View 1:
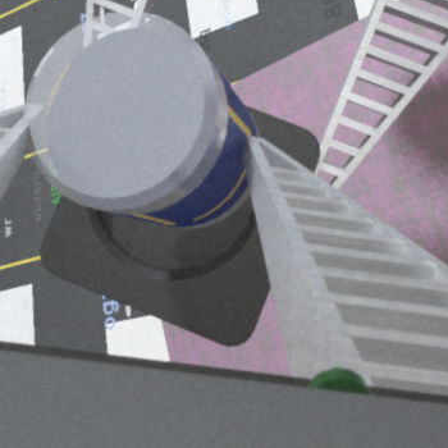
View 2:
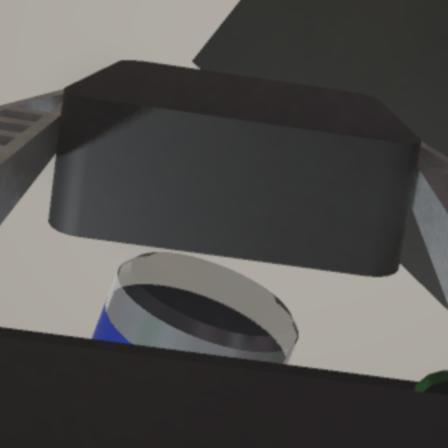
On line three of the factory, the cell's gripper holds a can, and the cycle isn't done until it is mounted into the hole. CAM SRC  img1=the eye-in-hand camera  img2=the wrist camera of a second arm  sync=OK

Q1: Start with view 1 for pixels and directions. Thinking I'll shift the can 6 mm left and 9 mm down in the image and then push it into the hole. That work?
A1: No. Swing the can's back end 10.5° right and 7.5° down in the image, pivoting on its leading end. Then make that move, and slide it straight in.
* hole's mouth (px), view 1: (173, 189)
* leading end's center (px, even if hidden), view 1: (190, 155)
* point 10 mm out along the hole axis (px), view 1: (170, 190)
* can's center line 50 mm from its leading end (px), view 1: (126, 112)
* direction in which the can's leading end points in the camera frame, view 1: [0.23, 0.23, 0.95]
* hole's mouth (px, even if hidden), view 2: (217, 205)
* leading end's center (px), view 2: (213, 290)
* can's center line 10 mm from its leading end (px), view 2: (195, 336)
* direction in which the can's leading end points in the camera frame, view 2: [0.36, -0.93, -0.06]
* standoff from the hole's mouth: 14 mm
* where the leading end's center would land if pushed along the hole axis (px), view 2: (223, 222)
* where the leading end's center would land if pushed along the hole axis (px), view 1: (193, 156)
